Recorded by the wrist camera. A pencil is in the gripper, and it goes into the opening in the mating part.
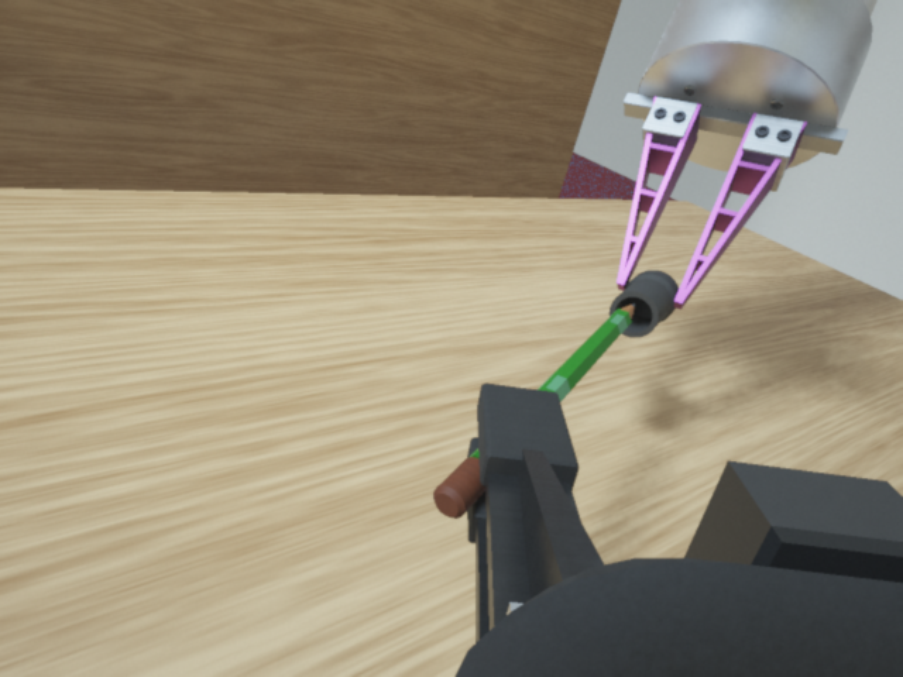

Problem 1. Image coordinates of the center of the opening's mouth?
(633, 314)
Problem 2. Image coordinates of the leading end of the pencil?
(634, 304)
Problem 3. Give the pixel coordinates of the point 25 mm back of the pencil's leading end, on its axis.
(612, 328)
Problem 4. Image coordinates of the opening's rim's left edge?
(614, 311)
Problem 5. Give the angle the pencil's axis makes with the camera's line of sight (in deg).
23°
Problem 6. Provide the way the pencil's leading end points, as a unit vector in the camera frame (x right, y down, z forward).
[0.53, -0.35, 0.77]
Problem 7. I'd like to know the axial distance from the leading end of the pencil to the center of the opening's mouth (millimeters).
12.8 mm
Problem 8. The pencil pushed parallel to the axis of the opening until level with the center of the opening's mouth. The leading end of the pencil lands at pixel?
(643, 295)
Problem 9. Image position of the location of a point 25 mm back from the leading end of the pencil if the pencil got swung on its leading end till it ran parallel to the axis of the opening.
(612, 325)
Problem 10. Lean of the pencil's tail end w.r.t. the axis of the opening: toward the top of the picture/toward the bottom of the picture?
Down
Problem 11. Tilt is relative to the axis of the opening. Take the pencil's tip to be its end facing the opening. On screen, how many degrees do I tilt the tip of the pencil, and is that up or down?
3°, down
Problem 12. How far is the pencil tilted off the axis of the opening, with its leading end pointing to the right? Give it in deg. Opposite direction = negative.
0
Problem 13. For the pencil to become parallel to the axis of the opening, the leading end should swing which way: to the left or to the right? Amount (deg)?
0°
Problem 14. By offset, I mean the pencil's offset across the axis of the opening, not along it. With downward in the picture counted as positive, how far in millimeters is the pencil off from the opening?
-8.0 mm
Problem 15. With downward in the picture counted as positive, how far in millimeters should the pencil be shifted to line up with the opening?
+8.0 mm
